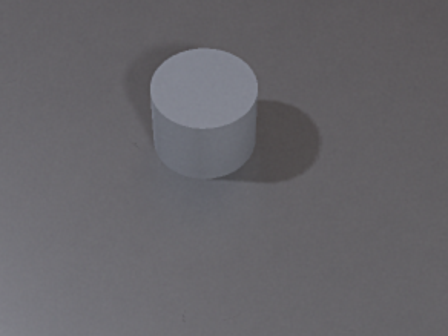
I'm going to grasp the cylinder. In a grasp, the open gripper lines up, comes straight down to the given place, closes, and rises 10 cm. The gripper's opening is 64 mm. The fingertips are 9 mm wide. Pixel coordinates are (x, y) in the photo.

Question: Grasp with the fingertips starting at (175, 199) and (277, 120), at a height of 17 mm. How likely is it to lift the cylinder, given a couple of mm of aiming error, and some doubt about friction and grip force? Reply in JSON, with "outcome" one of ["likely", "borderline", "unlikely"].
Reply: {"outcome": "unlikely"}
